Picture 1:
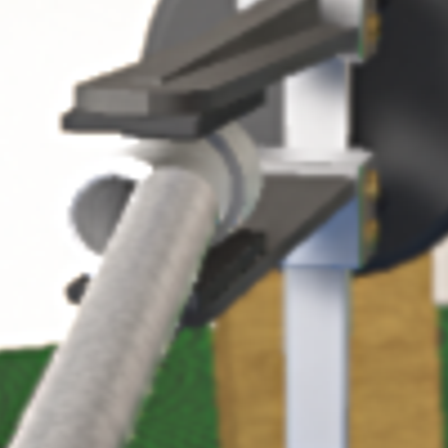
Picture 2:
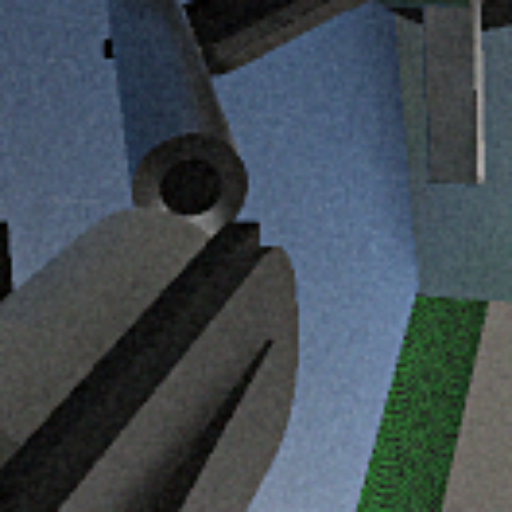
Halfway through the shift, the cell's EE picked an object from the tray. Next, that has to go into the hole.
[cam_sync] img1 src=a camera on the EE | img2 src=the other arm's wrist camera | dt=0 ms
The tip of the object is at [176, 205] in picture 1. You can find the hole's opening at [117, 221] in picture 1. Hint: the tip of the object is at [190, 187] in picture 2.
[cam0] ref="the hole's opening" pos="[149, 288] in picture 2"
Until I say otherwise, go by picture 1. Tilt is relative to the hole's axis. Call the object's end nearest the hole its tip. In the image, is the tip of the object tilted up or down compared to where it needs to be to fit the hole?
up
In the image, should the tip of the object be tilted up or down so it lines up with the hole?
down
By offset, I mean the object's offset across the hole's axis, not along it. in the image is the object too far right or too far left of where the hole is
too far right
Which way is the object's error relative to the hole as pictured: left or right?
Right
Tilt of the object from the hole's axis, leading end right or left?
Right
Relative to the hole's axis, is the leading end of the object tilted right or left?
Right
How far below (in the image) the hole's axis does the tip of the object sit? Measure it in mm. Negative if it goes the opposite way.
-2.1
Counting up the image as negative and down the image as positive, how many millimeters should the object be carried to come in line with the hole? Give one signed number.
+2.1 mm
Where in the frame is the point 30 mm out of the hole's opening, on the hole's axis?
[26, 276]
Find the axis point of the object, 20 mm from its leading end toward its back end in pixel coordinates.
[127, 318]
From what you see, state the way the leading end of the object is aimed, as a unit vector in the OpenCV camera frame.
[0.05, -0.61, 0.79]
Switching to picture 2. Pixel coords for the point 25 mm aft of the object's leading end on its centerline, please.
[171, 113]
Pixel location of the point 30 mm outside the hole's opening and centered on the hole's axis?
[261, 169]
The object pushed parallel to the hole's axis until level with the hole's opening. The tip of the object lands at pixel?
[176, 201]
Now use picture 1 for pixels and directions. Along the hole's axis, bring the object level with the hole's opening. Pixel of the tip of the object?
[184, 200]
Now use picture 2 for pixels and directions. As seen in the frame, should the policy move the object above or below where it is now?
Below
